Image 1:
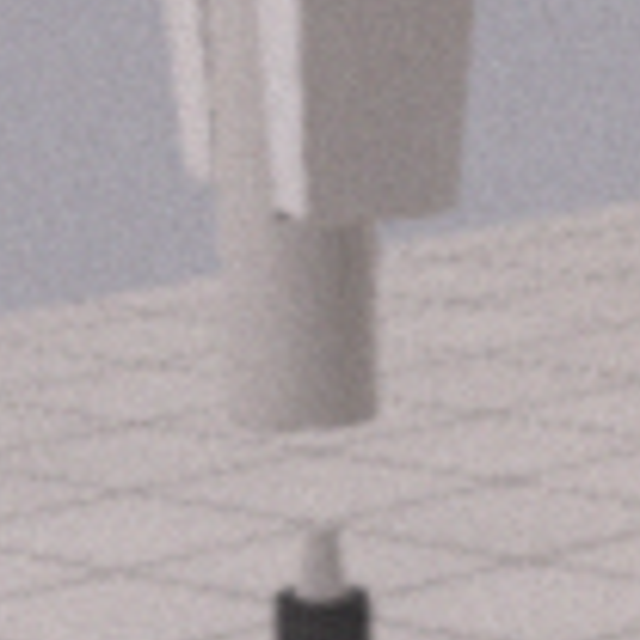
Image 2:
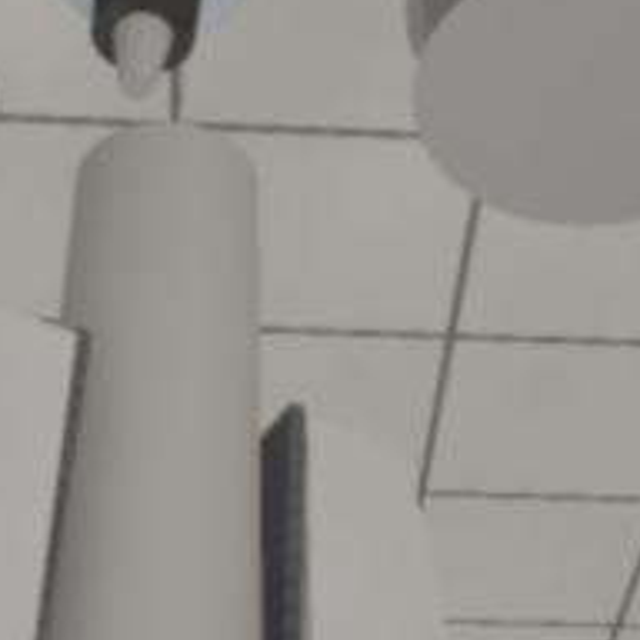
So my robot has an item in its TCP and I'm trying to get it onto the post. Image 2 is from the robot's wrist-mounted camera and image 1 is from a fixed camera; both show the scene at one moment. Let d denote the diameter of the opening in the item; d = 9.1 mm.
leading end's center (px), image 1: (303, 419)
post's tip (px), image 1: (320, 525)
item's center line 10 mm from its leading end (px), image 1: (298, 283)
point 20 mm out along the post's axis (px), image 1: (313, 254)
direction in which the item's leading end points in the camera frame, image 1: [0.04, 0.97, 0.25]
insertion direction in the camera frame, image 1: [0.03, 0.96, 0.28]
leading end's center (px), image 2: (167, 183)
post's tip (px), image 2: (136, 86)
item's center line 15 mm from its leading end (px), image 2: (156, 385)
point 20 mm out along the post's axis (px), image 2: (105, 332)
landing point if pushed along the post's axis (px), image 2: (175, 101)
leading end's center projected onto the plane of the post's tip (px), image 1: (306, 519)
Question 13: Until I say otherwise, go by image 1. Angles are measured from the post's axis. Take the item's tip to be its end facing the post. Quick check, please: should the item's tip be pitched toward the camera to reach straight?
No
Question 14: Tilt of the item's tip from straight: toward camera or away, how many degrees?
Toward, 1.7°
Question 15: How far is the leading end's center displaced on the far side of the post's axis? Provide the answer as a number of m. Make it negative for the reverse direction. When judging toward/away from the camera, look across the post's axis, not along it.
0.0026
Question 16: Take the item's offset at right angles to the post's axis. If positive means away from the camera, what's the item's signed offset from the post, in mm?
+2.6 mm
